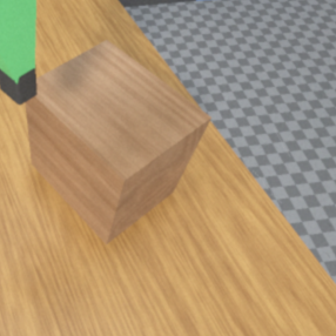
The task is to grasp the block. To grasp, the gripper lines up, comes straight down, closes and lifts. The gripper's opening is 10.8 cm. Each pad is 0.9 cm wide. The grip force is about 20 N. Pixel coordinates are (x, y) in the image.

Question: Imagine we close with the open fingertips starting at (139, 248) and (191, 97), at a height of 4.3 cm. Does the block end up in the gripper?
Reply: No
